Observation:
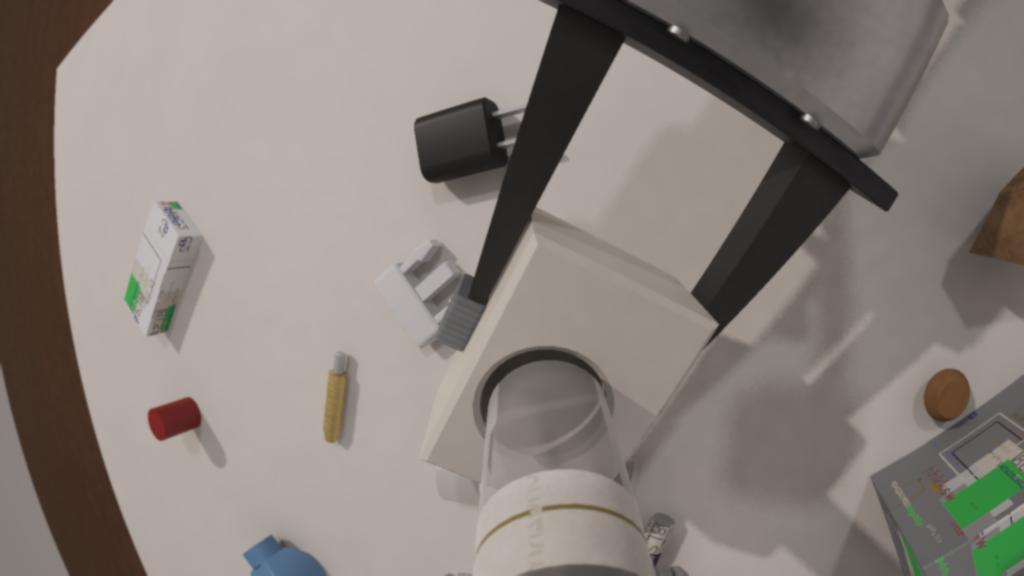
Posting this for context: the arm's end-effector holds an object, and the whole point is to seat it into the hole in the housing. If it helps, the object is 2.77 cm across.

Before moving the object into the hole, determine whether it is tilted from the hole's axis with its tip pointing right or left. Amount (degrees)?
0°
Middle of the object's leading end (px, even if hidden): (547, 411)
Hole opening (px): (543, 410)
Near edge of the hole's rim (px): (538, 352)
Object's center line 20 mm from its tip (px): (552, 463)
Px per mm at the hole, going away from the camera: 3.6
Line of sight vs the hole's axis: 32°
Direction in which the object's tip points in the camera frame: [0.01, -0.32, 0.95]

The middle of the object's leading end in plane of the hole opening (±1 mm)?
Yes
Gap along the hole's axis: 0.2 mm
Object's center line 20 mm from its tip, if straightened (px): (552, 463)
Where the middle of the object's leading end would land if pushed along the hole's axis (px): (547, 410)
